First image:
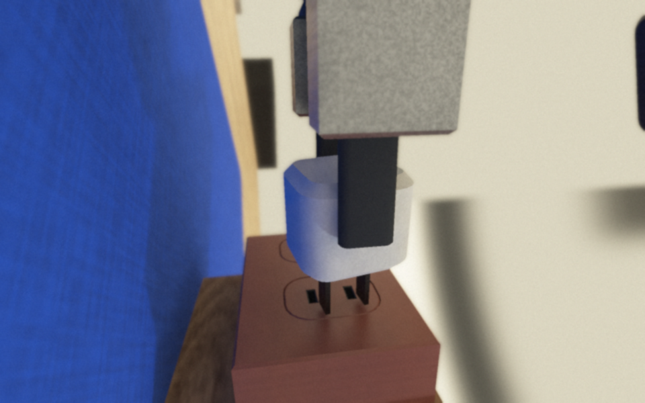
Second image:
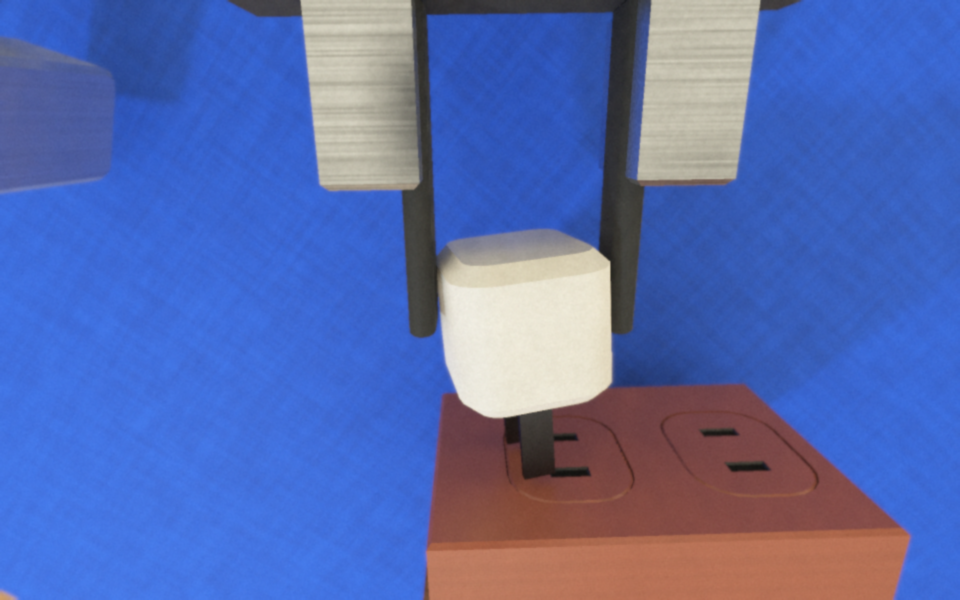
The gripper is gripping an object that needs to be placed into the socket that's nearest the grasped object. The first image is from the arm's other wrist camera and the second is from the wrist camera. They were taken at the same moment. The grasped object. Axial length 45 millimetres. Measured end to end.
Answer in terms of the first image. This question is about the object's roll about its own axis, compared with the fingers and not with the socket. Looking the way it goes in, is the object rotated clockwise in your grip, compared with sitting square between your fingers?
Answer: No

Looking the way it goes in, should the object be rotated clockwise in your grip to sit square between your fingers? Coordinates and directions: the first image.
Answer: Yes

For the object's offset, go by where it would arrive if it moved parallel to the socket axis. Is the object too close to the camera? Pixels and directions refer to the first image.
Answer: Yes.

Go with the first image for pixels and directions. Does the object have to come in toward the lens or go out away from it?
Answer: out

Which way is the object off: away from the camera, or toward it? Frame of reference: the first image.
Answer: toward

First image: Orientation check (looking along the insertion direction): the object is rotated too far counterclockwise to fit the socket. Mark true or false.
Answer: True

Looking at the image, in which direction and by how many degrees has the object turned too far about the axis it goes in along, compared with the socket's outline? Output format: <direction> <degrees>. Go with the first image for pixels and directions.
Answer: counterclockwise 11

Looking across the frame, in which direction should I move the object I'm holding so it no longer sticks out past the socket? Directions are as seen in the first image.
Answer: To the left.

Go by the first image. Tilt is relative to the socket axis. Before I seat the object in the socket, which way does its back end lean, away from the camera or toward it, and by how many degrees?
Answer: Toward the camera, by 4 degrees.

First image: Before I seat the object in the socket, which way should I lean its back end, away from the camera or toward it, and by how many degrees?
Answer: Away from the camera, by 4 degrees.

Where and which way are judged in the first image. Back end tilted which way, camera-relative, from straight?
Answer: Toward the camera.
